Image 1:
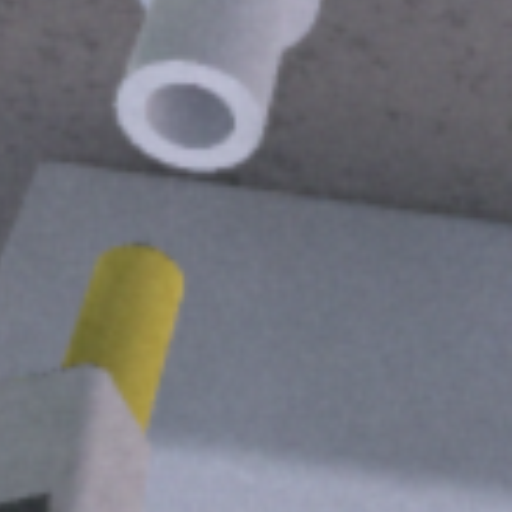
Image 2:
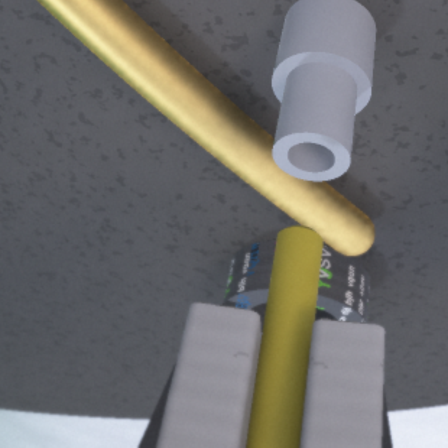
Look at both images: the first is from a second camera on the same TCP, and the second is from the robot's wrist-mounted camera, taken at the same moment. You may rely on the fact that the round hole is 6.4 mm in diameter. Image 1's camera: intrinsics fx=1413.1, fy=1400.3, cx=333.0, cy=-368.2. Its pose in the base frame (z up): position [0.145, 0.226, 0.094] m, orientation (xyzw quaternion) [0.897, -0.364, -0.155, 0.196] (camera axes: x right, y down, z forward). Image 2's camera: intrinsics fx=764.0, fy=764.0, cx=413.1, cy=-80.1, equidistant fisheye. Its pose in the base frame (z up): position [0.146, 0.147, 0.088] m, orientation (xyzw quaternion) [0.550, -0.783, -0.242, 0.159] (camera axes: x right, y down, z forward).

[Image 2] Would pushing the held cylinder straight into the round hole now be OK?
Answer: Yes. It's lined up and straight, so guide it straight in.

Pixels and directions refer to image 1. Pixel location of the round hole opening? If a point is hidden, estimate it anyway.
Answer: x=189, y=116

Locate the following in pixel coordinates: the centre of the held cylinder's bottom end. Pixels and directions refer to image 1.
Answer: x=143, y=264

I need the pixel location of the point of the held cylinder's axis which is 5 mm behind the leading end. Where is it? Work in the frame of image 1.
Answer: x=121, y=337

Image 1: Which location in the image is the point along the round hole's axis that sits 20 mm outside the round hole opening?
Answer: x=109, y=386

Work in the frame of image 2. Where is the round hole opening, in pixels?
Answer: x=311, y=157

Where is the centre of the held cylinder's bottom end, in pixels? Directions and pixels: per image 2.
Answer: x=301, y=233

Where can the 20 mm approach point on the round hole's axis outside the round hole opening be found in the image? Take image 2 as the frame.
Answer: x=293, y=290

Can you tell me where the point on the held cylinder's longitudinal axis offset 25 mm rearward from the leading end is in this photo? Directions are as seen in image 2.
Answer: x=276, y=426

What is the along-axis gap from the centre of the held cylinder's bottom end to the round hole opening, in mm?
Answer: 11.8 mm

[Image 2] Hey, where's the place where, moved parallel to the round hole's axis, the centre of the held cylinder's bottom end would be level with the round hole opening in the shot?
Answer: x=311, y=158

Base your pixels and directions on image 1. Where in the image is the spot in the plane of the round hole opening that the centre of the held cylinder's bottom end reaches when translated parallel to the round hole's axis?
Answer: x=186, y=117

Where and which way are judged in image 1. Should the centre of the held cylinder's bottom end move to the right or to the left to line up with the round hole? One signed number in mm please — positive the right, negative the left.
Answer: 0.1
